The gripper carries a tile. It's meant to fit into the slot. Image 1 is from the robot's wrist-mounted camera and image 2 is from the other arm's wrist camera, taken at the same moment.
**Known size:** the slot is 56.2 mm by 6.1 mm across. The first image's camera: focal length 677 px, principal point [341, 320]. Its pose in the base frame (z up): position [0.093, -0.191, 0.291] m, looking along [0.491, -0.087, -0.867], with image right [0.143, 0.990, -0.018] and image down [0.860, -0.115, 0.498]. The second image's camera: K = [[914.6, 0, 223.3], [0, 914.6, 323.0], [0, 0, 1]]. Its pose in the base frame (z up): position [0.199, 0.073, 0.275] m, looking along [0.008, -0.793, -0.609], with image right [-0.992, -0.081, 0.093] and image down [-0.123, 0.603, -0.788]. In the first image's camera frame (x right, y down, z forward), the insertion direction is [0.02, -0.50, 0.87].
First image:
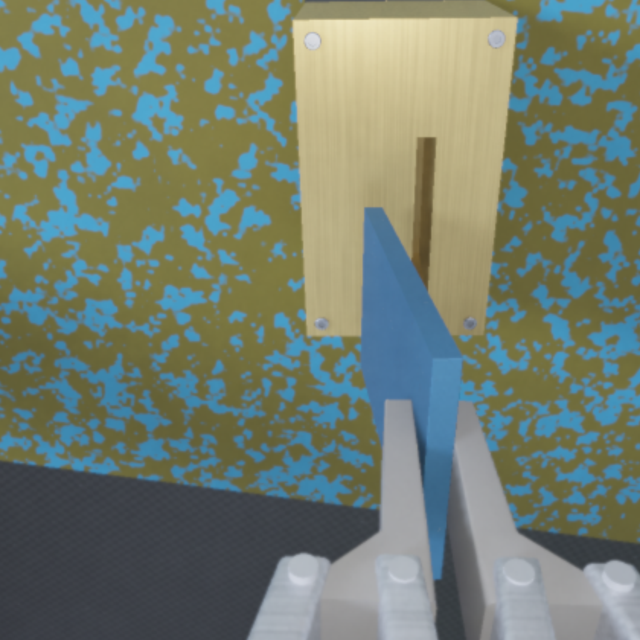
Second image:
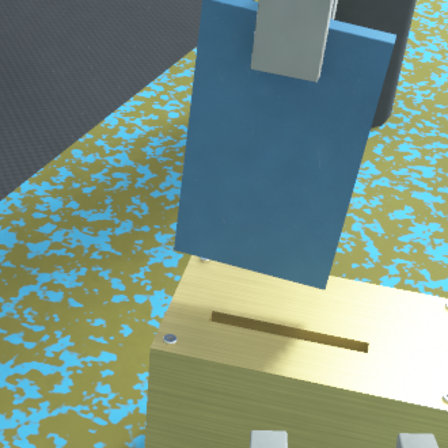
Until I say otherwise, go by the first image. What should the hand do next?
Swing the tile's tail end 7° to the left and 2° further from the camera, pivoting on its tip. Move the tile 19.6 mm to the right and 15.7 mm nearer to the camera. Then push it straight in.
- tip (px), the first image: [370, 289]
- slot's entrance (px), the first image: [422, 222]
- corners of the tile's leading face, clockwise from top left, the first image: [364, 207], [382, 206], [376, 363], [360, 364]
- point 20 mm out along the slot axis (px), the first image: [428, 247]
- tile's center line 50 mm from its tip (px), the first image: [397, 366]
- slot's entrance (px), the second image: [288, 331]
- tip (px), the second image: [250, 265]
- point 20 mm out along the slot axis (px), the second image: [296, 285]
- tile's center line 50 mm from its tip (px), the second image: [273, 149]
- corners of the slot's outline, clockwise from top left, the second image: [212, 310], [369, 342], [367, 353], [208, 320]
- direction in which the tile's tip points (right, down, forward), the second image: [-0.13, 0.70, 0.70]
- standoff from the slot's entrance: 12.6 mm
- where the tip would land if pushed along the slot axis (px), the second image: [246, 294]
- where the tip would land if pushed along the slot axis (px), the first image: [369, 273]
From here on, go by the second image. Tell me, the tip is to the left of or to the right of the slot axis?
left
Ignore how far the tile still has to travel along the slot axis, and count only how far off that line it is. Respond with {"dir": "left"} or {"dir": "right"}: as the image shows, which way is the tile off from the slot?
{"dir": "left"}
